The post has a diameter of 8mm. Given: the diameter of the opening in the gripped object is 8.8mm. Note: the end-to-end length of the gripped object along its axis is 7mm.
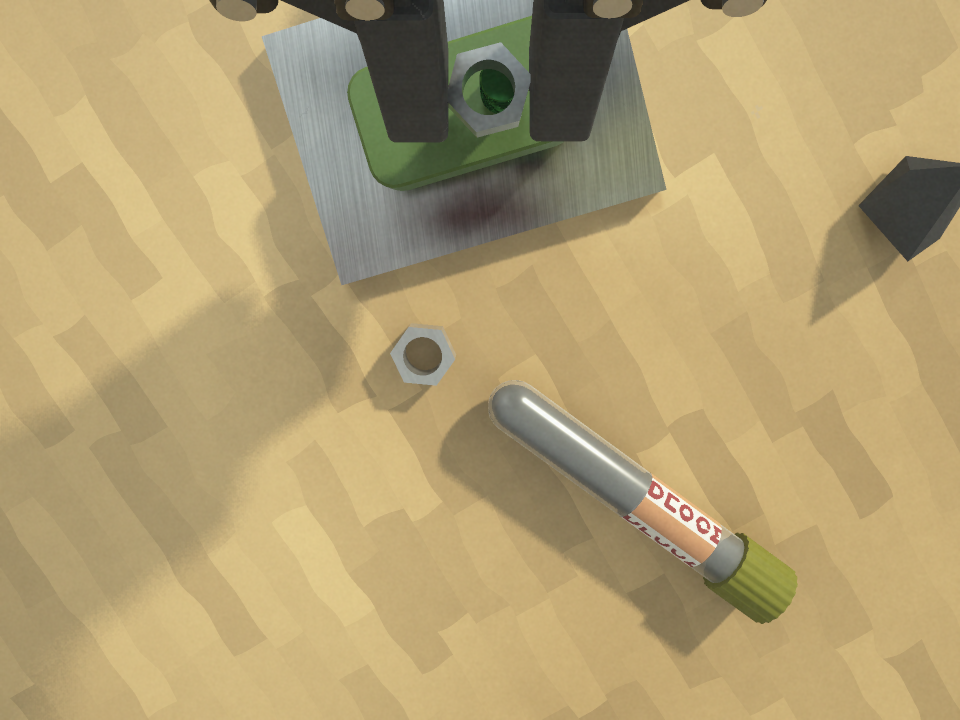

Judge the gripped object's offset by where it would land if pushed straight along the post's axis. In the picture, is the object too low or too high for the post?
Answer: It's too low in the picture.

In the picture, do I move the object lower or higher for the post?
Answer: Move it higher in the picture.

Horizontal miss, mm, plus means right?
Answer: -2 mm
